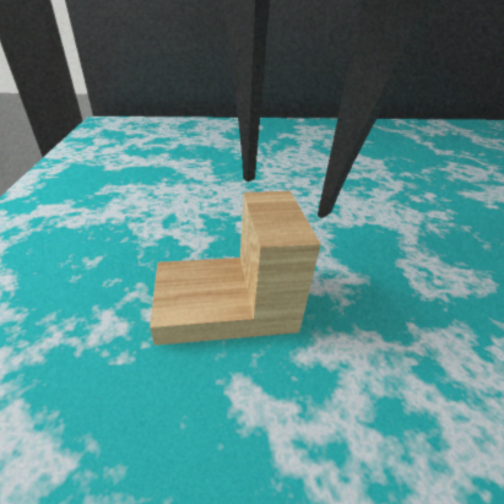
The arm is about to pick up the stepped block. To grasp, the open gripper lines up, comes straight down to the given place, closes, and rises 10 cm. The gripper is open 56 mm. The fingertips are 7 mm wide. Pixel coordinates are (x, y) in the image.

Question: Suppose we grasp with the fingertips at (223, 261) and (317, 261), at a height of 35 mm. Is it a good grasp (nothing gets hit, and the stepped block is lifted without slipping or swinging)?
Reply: Yes.
